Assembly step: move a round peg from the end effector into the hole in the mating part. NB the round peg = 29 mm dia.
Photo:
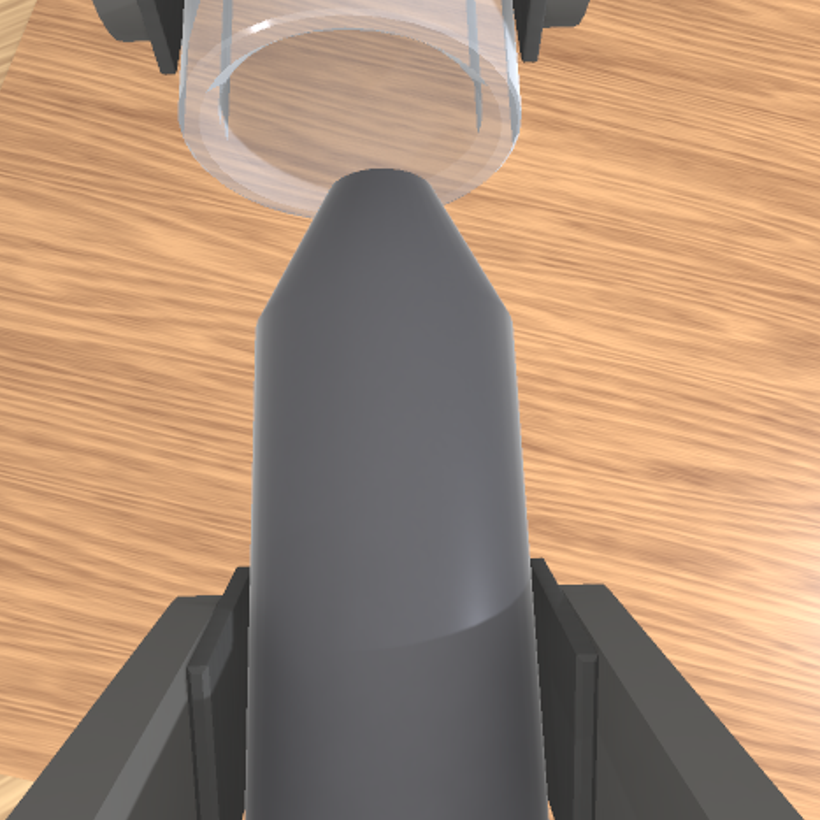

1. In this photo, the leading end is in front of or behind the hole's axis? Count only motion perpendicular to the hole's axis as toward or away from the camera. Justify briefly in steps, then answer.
Leading end at [381, 198], hole at [352, 138]
Gap along the axis ≈ 4.0 mm
Pushed straight in, it lands at [380, 169]
Its miss has a component of 30.6 px away from the viewer
Scale that way ≈ 4.98 px/mm
Offset = 30.6 / 4.98 = 6.1 mm
Answer: behind

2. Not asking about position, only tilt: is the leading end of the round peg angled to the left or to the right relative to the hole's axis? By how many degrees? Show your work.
Leading end at [381, 198]
50 mm back along its center line: [392, 632]
If it were straight, that would be at [391, 632]
The difference has a component of 0.9 px to the right
At about 9.75 px/mm, that's 0.9 / 9.75 = 0.1 mm
Its rear end leans asin(0.1 / 50) = 0° that way
Answer: 0 degrees

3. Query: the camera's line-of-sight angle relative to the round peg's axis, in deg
59 degrees

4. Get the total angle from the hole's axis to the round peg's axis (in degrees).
0 degrees
